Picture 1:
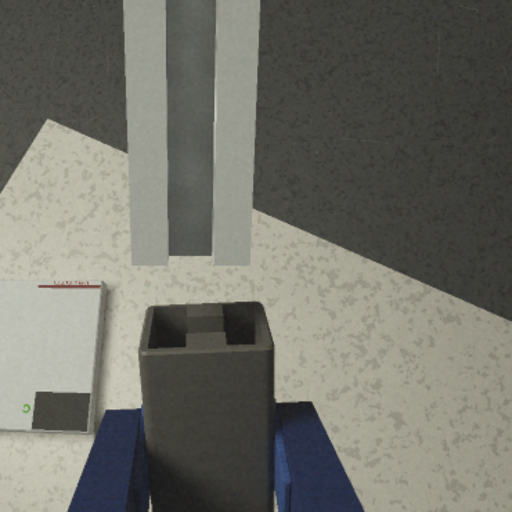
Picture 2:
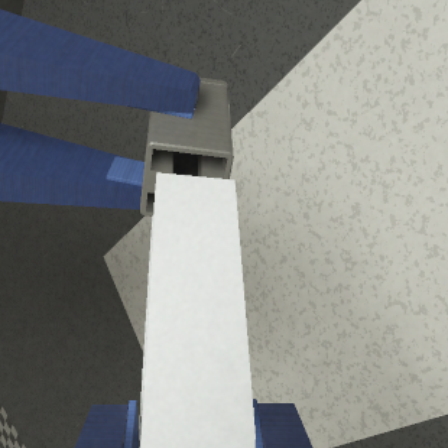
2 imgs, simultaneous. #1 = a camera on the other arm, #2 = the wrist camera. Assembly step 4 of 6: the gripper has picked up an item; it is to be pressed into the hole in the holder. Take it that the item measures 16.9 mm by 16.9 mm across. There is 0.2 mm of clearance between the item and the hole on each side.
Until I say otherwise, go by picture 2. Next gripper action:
Swing the item's back end 3° nearer to the camera, pivoting on its tip. Shift the item 1.5 mm to the left and 1.7 mm further from the camera. Then push it straight in.
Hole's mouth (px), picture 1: [205, 324]
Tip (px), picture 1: [190, 250]
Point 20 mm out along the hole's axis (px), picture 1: [199, 199]
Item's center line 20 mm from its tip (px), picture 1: [190, 114]
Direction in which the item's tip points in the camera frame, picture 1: [-0.01, 0.93, 0.37]
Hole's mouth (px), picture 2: [185, 185]
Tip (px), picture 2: [191, 208]
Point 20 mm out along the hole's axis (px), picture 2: [184, 235]
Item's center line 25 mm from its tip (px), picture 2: [191, 284]
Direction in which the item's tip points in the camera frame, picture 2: [0.00, -0.72, 0.70]
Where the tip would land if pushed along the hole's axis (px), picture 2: [191, 179]
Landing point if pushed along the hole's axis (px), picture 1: [193, 321]
